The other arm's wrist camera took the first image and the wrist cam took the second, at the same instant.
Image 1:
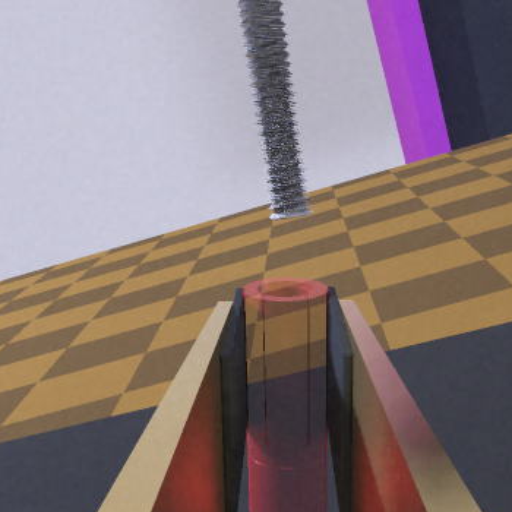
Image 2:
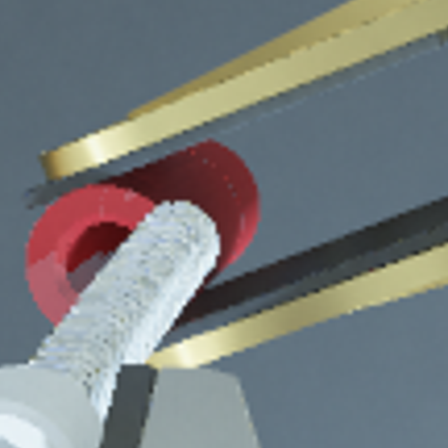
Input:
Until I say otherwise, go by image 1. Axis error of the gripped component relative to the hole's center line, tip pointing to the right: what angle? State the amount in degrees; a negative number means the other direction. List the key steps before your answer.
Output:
Tip at (291, 216)
20 mm back along its center line: (268, 64)
If it were straight, that would be at (290, 61)
The difference has a component of 21.3 px to the left
At about 7.72 px/mm, that's 21.3 / 7.72 = 2.8 mm
Its rear end leans asin(2.8 / 20) = 8° that way, so its tip points to the right
Final answer: 8

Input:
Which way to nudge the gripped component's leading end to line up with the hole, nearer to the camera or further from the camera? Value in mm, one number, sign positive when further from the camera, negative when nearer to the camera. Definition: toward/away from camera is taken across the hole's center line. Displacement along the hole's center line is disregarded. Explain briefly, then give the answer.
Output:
Image 1: tip at (291, 216), hole at (285, 288)
Image 2: tip at (181, 238), hole at (107, 267)
Let g be the gap along the axis, d the offset away from image 1's camera, and s the offset to the right in image 1
s ≈ 0.9 mm
In image 1 it looks 9.8 mm out along the axis: 0.96 g + 0.28 d = 9.8
In image 2 it looks -5.6 mm out along the axis: 0.26 g + 0.93 d - 0.24 s = -5.6
Solving: g = 13.0 mm, d = -9.4 mm
Final answer: 9.4

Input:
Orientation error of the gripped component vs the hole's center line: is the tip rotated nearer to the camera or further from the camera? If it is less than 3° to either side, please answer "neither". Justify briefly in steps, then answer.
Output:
If it were straight, the gripped component would be seen about 79° from end-on
It's seen about 86° from end-on
Its rear end leans 86 - 79 = 7° further from the camera, so its tip points nearer to the camera
Final answer: Nearer

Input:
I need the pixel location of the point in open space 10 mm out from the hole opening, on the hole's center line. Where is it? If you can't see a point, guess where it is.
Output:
(284, 223)

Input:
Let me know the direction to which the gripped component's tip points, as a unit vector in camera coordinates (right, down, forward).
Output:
[0.15, 0.96, 0.23]

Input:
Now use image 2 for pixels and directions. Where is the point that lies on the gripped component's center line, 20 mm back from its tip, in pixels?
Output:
(108, 334)

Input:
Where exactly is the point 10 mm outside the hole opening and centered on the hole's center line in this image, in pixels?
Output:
(78, 288)

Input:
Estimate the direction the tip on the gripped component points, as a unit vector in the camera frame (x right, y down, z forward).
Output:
[0.07, -0.40, 0.91]

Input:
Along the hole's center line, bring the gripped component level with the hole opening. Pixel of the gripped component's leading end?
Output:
(210, 214)

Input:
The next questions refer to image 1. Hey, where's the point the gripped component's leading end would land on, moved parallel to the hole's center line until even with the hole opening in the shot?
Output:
(292, 307)
